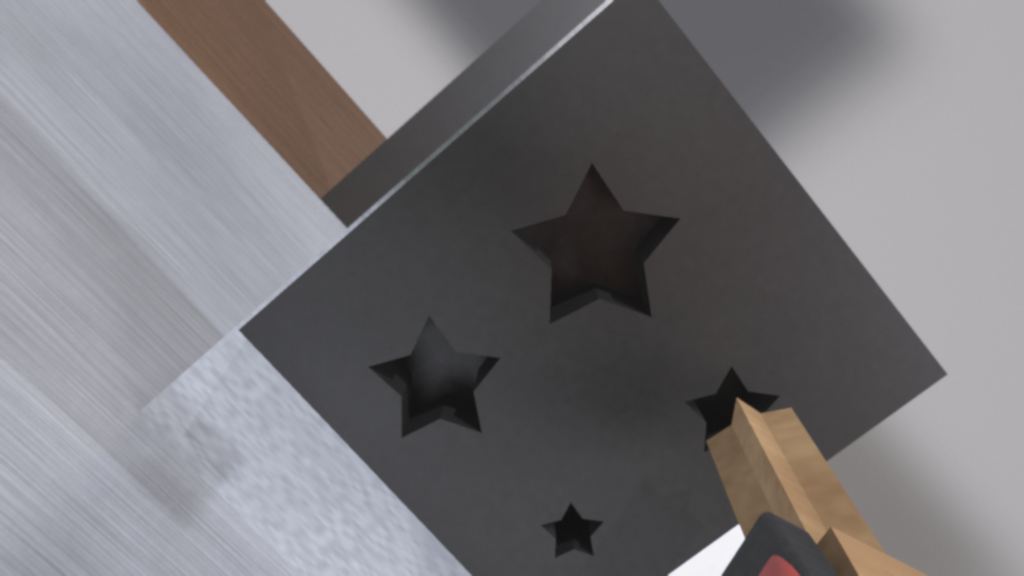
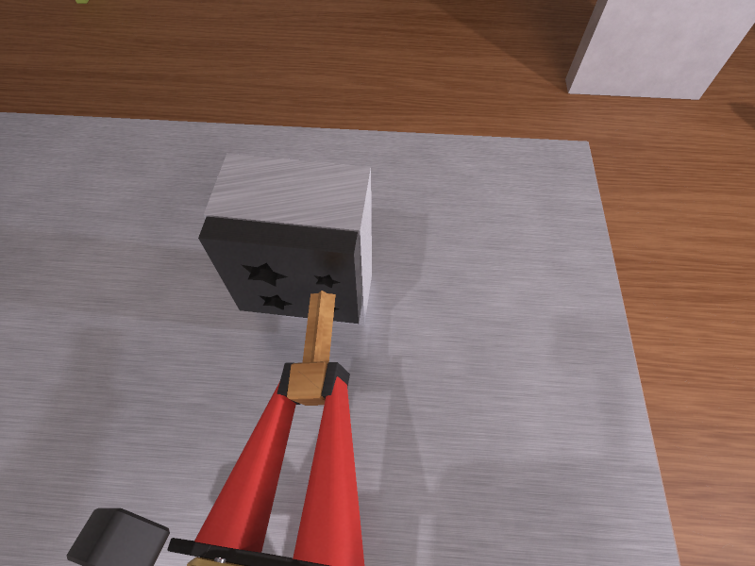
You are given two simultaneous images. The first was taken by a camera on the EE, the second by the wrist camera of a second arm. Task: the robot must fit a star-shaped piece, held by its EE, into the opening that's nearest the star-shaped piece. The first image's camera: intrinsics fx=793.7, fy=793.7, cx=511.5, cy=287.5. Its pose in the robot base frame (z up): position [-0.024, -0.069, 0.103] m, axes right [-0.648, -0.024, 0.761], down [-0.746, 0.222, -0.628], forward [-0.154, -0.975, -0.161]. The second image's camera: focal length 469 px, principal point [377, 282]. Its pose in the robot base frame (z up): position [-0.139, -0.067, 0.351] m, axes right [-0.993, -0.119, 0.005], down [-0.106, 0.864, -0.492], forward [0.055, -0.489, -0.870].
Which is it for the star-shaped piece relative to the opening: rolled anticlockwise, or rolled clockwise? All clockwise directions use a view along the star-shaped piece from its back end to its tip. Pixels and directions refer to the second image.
anticlockwise
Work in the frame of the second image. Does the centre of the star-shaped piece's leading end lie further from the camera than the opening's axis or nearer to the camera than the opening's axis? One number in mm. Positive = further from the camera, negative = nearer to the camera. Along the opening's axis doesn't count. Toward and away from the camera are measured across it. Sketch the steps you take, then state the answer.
The second image: tip at [323, 295], opening at [326, 281]
The first image: tip at [753, 436], opening at [732, 413]
Let g be the gap along the axis, d the offset away from the second image's camera, and s the offset to the right in the second image
s ≈ 0.3 mm
In the second image it looks 9.1 mm out along the axis: 0.88 g + 0.48 d = 9.1
In the first image it looks 0.9 mm across the axis (right is positive): -1.0 d - 0.08 s = 0.9
Solving: g = 10.8 mm, d = -0.9 mm
=> -0.9
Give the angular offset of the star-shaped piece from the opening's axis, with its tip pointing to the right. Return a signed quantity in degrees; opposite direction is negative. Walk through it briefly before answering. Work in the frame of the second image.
Tip at [323, 295]
50 mm back along its center line: [315, 376]
If it were straight, that would be at [308, 374]
The difference has a component of 7.3 px to the right
At about 1.78 px/mm, that's 7.3 / 1.78 = 4.1 mm
Its back end leans asin(4.1 / 50) = 5° that way, so its tip points to the left
=> -5
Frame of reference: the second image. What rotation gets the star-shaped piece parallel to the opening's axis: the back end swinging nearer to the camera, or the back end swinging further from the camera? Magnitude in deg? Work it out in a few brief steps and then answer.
If it were straight, the star-shaped piece would be seen about 63° from end-on
It's seen about 67° from end-on
Its back end leans 67 - 63 = 4° further from the camera, so its tip points nearer to the camera
=> nearer, 4°
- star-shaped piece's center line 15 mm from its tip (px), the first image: [778, 484]
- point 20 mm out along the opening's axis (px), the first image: [763, 460]
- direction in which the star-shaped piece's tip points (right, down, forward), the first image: [0.03, -0.32, 0.95]
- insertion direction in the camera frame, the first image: [0.02, -0.22, 0.97]
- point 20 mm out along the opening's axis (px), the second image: [320, 309]
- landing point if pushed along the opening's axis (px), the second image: [326, 280]
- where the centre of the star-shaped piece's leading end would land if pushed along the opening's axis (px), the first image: [737, 412]
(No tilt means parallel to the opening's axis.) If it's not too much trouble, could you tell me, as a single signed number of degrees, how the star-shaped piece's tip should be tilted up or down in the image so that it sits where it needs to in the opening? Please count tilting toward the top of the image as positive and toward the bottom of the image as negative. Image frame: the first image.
-6°
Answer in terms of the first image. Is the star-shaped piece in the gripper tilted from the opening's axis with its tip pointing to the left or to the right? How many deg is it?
right, 1°
